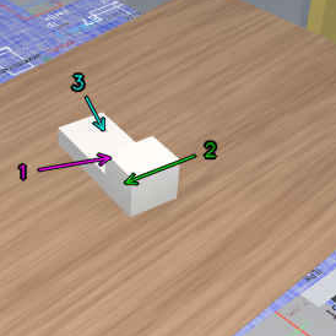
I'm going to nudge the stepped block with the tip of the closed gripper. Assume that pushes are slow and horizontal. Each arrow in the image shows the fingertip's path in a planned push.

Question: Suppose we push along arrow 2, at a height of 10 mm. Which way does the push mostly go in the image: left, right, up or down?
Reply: left

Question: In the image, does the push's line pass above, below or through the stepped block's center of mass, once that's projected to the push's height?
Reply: Below it

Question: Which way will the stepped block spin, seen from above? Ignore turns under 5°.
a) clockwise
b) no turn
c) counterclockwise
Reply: a
